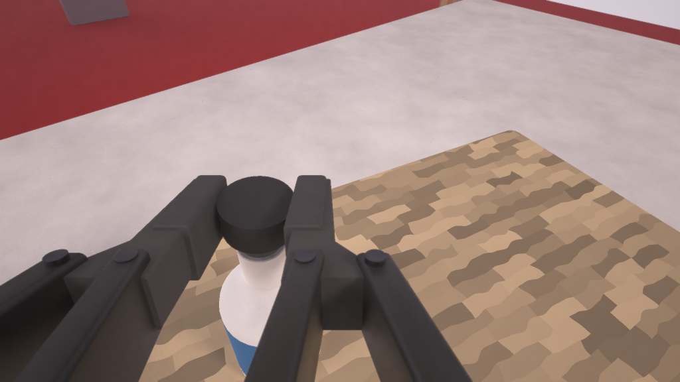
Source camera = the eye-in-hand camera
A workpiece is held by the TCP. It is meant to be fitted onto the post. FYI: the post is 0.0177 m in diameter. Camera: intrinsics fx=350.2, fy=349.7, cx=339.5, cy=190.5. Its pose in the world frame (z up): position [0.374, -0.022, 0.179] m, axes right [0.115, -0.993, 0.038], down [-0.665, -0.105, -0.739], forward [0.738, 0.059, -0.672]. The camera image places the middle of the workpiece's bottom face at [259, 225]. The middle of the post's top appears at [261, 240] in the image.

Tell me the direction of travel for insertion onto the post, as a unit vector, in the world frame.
[0.00, 0.00, -1.00]

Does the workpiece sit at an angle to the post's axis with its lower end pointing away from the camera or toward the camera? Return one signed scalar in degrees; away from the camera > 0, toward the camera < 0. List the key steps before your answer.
Lower end at [259, 225]
10 mm back along its center line: [257, 204]
If it were straight, that would be at [255, 204]
The difference has a component of 0.4 px toward the camera
At about 2.19 px/mm, that's 0.4 / 2.19 = 0.2 mm
Its top leans asin(0.2 / 10) = 1° that way, so its lower end points away from the camera
=> 1

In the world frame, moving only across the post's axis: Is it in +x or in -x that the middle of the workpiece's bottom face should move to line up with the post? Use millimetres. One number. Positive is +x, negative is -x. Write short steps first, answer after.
Move right ≈ -0.1 mm, along [0.40, -0.92, 0.00]
Move away from the camera ≈ -0.4 mm, along [0.92, 0.40, 0.00]
x: -0.1 × 0.4 + -0.4 × 0.92 = -0.4 mm
=> -0.4

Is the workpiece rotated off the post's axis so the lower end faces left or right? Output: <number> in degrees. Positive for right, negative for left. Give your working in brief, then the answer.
Lower end at [259, 225]
10 mm back along its center line: [257, 204]
If it were straight, that would be at [255, 204]
The difference has a component of 1.6 px right
At about 3.26 px/mm, that's 1.6 / 3.26 = 0.5 mm
Its top leans asin(0.5 / 10) = 3° that way, so its lower end points left
=> -3

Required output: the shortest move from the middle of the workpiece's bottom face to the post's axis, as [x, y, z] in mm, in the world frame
[-0.4, 0.0, 0.0]
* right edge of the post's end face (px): [286, 235]
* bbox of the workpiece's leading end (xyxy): [222, 201, 295, 254]
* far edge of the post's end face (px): [258, 222]
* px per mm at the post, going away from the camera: 2.2
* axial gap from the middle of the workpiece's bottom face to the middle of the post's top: 7.4 mm
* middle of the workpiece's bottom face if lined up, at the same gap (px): [259, 226]
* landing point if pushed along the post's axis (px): [261, 240]
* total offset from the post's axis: 0.4 mm
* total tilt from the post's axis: 3°
